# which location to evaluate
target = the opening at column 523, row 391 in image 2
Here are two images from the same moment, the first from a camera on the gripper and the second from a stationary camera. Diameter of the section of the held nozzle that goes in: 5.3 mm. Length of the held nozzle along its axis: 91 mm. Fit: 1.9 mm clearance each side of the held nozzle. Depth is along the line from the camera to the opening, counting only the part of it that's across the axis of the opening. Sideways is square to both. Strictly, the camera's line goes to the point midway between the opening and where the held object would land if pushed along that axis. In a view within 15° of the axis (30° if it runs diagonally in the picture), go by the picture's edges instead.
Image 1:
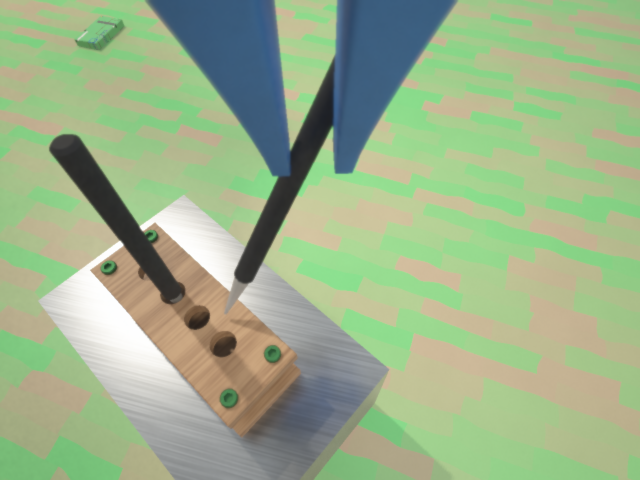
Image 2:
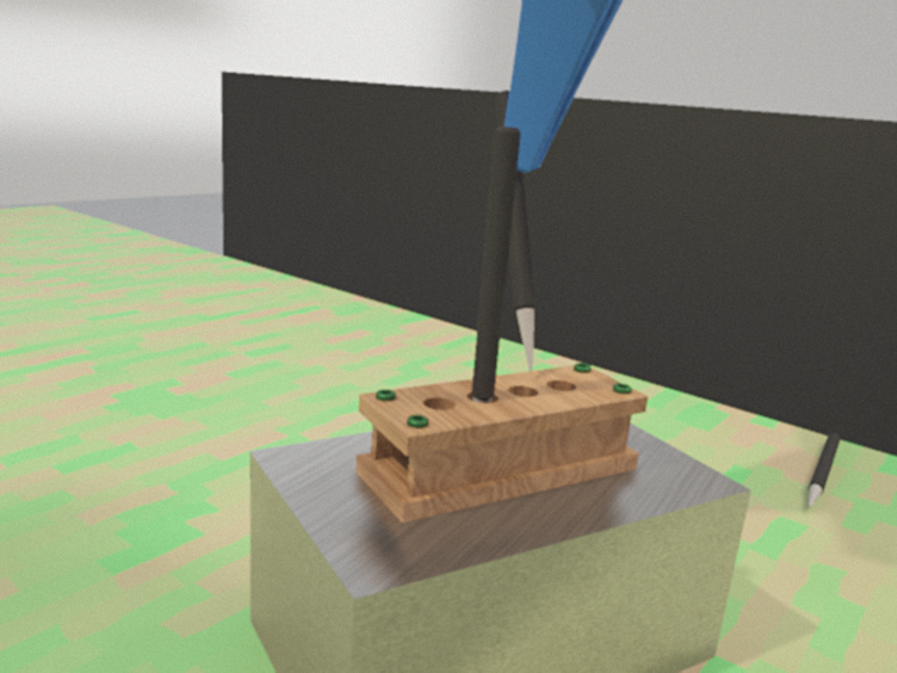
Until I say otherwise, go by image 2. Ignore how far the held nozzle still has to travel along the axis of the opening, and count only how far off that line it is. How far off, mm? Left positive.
-2 mm

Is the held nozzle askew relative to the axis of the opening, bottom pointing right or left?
right

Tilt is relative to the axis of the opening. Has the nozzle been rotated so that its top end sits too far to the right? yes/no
no

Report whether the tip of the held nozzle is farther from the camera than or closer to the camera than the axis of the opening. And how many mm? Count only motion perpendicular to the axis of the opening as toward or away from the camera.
10 mm farther

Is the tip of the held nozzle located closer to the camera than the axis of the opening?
no

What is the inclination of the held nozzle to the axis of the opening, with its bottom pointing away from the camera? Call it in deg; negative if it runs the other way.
-29

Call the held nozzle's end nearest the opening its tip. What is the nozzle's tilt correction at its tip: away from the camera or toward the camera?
The tip needs 29° away from the camera.
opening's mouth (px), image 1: (197, 317)
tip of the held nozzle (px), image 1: (225, 313)
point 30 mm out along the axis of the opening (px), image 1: (168, 276)
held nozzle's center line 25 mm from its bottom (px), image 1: (249, 263)
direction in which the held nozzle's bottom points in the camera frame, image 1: [-0.42, 0.71, 0.57]
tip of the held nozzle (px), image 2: (530, 370)
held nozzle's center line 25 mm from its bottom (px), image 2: (523, 290)
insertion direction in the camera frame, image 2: [-0.07, 0.95, 0.31]
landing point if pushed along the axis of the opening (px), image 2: (529, 379)
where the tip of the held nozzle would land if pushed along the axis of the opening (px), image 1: (227, 316)
